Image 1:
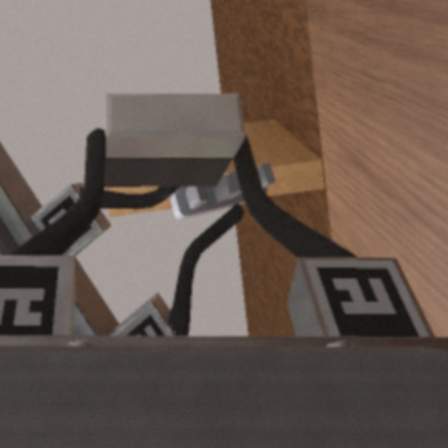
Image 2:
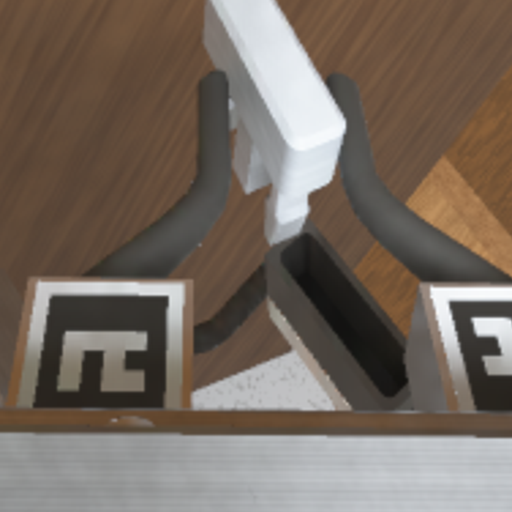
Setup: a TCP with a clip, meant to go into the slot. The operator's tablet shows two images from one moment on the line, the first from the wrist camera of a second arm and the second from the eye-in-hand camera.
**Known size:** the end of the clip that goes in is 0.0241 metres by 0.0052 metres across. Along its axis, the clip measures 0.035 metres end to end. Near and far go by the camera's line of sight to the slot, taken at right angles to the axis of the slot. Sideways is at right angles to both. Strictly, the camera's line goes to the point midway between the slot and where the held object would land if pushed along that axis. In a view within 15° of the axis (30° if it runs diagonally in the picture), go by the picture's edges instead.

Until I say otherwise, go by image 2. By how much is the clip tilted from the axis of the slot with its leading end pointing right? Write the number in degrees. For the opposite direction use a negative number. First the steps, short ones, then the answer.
Leading end at (254, 175)
30 mm back along its center line: (269, 69)
If it were straight, that would be at (246, 88)
The difference has a component of 22.7 px right
At about 7.45 px/mm, that's 22.7 / 7.45 = 3.0 mm
Its tail end leans asin(3.0 / 30) = 6° that way, so its leading end points left
Answer: -6
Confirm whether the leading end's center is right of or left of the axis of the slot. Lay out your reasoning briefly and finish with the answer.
Leading end at (254, 175), slot at (345, 310)
Gap along the axis ≈ 10.7 mm
Pushed straight in, it lands at (256, 200)
Its miss has a component of 89.2 px left
Scale that way ≈ 6.32 px/mm
Offset = 89.2 / 6.32 = 14.1 mm
Answer: Left
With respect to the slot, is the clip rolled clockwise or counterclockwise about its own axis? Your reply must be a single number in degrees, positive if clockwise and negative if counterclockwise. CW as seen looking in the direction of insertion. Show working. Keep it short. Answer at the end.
Across its leading end, its midline runs from (239, 181) to (268, 169)
Matched to the slot, that would run from (240, 184) to (266, 166)
So it's rolled about 13° clockwise
Answer: 13
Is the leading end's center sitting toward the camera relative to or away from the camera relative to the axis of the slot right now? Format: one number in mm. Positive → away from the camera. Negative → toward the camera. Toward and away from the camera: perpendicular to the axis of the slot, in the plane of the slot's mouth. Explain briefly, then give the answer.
Image 2: leading end at (254, 175), slot at (345, 310)
Image 1: leading end at (235, 181), slot at (159, 168)
Let g be the gap along the axis, d the offset away from image 2's camera, and s the offset to the right in image 2
s ≈ -14.1 mm
In image 2 it looks 15.9 mm out along the axis: 0.26 g + 0.95 d + 0.16 s = 15.9
In image 1 it looks -2.8 mm out along the axis: 0.31 g - 0.81 d - 0.49 s = -2.8
Solving: g = 10.9 mm, d = 16.1 mm
Answer: 16.1
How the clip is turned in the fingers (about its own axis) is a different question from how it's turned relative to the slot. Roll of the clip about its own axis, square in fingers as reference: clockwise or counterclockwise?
Counterclockwise
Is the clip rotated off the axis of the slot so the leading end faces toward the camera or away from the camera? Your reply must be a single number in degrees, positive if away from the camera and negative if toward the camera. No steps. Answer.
-6
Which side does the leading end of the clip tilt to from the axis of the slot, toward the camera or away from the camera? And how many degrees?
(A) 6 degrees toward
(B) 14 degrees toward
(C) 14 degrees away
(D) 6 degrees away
A
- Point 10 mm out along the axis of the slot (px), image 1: (156, 179)
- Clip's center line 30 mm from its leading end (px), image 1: (216, 195)
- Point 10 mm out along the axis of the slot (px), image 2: (348, 291)
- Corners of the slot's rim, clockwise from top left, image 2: (275, 255), (307, 229), (421, 370), (388, 402)
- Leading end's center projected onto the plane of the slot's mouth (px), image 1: (243, 169)
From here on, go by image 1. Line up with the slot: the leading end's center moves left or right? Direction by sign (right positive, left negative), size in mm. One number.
-18.9
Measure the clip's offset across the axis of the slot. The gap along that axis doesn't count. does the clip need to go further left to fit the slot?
yes
